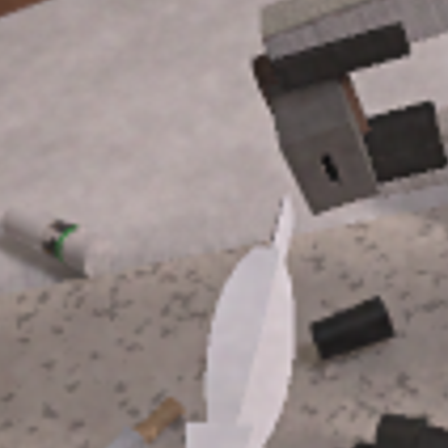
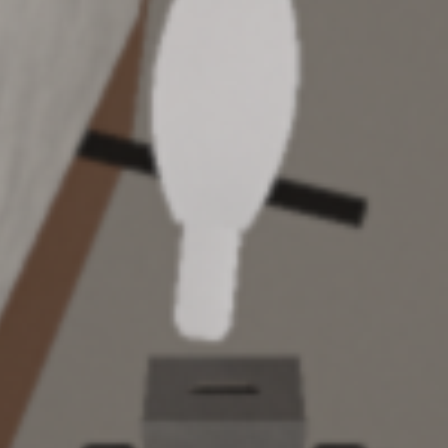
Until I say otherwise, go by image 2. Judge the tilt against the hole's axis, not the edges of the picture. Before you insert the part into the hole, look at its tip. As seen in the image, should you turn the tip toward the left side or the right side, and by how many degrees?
The right side, 6 degrees

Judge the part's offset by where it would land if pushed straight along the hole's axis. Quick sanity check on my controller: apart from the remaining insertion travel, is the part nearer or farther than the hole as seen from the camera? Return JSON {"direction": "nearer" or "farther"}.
{"direction": "farther"}

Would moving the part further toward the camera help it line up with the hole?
Yes

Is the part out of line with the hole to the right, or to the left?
left

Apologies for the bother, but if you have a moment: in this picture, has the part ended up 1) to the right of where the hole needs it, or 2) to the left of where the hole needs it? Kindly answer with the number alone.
2

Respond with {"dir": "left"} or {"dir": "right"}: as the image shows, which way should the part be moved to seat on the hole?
{"dir": "right"}

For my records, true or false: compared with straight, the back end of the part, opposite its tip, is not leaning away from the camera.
False

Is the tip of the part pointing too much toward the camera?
Yes

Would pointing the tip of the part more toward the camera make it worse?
Yes
